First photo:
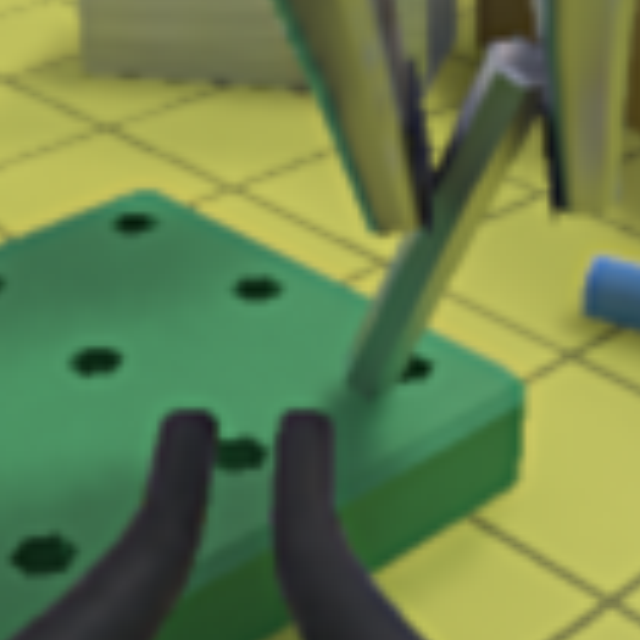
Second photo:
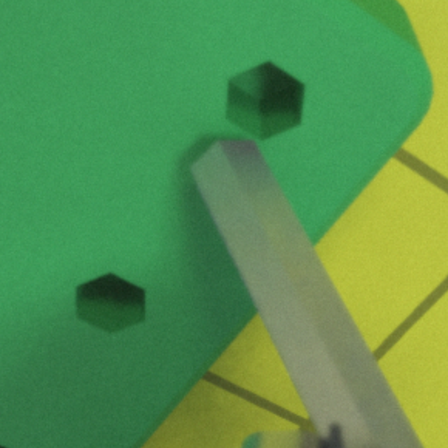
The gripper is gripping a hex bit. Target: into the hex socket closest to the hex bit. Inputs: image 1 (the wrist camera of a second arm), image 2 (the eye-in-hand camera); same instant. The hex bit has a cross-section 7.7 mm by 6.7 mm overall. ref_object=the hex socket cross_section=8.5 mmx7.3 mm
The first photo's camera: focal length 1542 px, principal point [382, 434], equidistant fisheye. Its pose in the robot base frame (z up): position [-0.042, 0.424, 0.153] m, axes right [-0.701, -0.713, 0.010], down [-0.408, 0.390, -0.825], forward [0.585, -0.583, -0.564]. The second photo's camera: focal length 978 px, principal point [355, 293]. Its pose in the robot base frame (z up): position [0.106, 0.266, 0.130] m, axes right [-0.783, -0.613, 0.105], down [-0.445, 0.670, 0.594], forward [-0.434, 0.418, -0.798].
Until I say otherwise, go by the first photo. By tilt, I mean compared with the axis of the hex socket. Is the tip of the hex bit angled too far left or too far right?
Too far left
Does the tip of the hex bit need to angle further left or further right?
Further right
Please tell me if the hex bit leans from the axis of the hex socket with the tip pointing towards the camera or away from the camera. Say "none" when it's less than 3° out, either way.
away
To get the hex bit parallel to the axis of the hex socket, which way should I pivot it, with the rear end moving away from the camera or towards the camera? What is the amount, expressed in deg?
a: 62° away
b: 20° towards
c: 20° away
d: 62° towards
c
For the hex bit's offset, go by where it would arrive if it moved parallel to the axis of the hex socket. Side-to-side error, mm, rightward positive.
-4.9 mm
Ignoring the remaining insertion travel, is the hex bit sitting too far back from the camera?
No.
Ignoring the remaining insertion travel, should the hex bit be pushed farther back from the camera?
Yes.
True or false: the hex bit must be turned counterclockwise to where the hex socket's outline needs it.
False
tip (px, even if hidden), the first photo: [366, 378]
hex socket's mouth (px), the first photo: [404, 367]
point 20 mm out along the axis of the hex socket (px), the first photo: [406, 234]
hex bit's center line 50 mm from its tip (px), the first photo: [501, 108]
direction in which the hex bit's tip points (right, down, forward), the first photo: [-0.30, 0.55, 0.78]
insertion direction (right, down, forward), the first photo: [-0.01, 0.83, 0.56]
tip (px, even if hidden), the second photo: [225, 163]
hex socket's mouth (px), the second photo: [265, 101]
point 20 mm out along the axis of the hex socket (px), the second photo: [273, 211]
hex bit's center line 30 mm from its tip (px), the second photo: [353, 411]
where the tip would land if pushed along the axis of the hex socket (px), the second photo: [225, 155]
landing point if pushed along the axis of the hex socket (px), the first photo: [366, 387]
